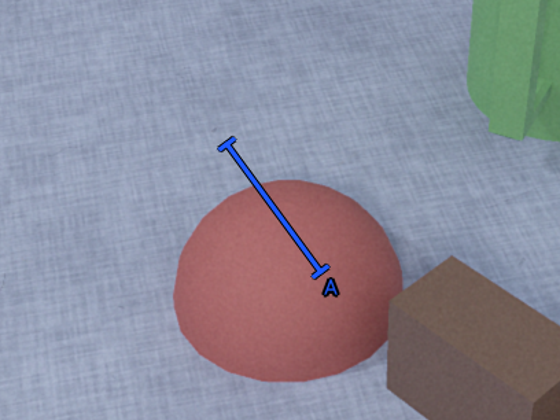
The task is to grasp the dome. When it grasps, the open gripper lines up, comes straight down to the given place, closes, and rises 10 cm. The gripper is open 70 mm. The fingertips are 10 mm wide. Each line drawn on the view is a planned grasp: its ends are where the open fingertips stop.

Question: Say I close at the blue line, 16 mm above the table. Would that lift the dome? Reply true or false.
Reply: false
